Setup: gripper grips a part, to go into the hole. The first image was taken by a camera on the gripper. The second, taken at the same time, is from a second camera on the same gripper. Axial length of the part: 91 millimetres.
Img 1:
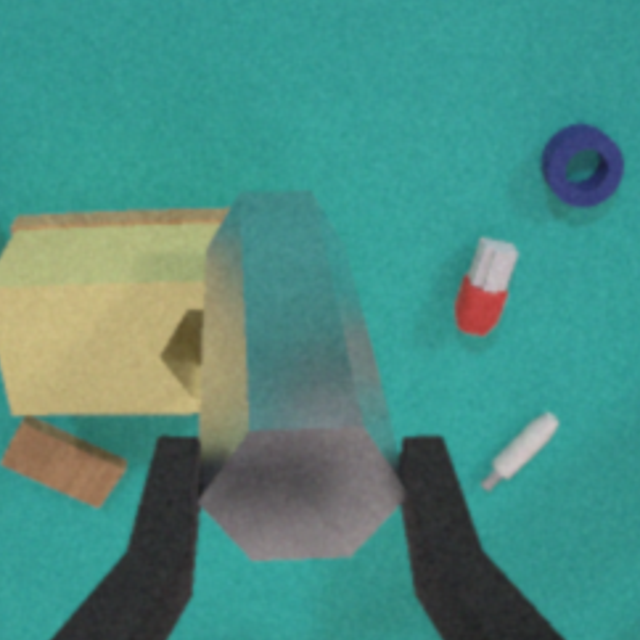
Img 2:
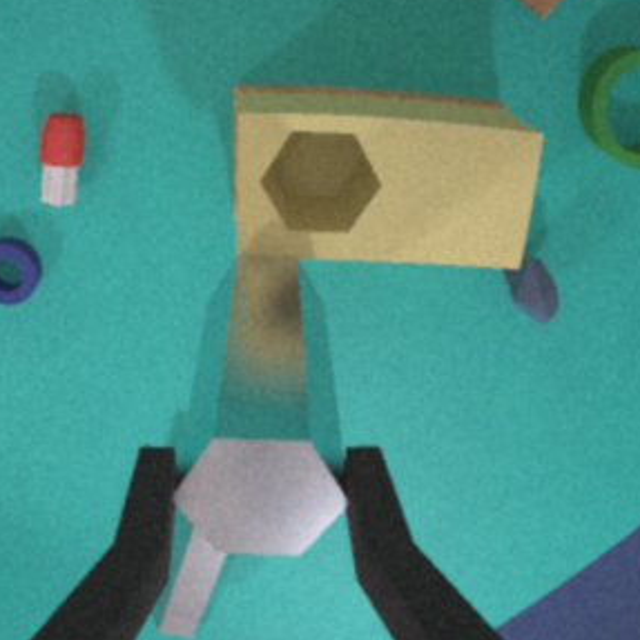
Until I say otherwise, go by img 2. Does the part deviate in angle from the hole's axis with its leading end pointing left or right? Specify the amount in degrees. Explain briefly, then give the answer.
Leading end at [266, 301]
50 mm back along its center line: [263, 389]
If it were straight, that would be at [270, 392]
The difference has a component of 6.2 px left
At about 3.99 px/mm, that's 6.2 / 3.99 = 1.6 mm
Its back end leans asin(1.6 / 50) = 2° that way, so its leading end points right
Answer: Right, 2°

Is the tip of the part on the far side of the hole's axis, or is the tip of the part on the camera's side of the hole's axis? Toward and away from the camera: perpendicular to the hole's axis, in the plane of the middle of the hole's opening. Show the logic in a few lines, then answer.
Img 2: leading end at [266, 301], hole at [321, 183]
Img 1: leading end at [275, 246], hole at [221, 356]
Let g be the gap along the axis, d the offset away from img 2's camera, and s the offset to the right in img 2
s ≈ -22.1 mm
In img 2 it looks 29.9 mm out along the axis: 0.31 g + 0.94 d + 0.17 s = 29.9
In img 1 it looks -29.5 mm out along the axis: 0.56 g - 0.79 d + 0.22 s = -29.5
Solving: g = 4.4 mm, d = 34.3 mm
Answer: Far side

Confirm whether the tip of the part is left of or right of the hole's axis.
Left

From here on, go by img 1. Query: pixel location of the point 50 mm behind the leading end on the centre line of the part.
[288, 357]

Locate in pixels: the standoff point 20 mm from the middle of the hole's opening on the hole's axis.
[218, 397]

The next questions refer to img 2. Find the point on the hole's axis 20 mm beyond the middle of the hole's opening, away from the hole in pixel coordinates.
[328, 204]

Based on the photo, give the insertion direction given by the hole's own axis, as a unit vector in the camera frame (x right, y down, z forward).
[0.03, -0.61, 0.79]

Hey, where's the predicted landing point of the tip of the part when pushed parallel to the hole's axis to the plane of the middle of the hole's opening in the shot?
[265, 294]

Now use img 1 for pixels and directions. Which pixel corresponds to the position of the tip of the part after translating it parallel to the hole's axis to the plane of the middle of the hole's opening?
[275, 238]

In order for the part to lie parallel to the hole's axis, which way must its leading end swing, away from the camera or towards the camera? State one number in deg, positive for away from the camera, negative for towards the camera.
1
